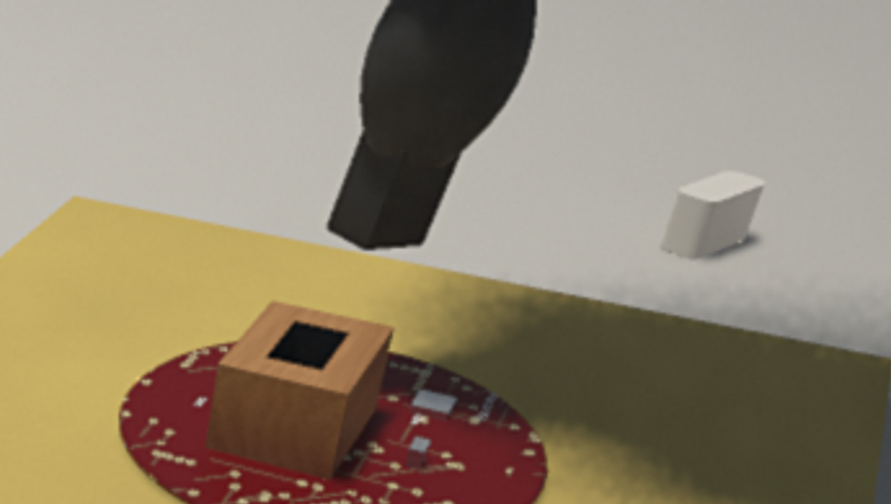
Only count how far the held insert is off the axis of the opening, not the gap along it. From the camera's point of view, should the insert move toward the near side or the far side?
Toward the near side.

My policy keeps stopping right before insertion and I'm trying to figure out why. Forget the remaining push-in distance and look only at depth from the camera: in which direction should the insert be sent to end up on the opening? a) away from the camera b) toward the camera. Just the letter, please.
b

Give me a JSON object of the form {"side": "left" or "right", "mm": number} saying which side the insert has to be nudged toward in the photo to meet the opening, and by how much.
{"side": "left", "mm": 7}

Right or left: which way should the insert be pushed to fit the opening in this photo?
It should be pushed to the left.

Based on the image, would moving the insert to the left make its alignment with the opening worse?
No

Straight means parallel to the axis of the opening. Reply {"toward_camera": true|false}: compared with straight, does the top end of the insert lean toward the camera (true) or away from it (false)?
{"toward_camera": false}

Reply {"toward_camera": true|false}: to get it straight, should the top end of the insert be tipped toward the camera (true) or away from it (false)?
{"toward_camera": true}

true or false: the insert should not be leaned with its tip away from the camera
false

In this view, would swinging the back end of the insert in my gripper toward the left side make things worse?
No

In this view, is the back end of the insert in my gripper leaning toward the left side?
No

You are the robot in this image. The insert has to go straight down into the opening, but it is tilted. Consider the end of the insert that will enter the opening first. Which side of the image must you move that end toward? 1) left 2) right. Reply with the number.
2
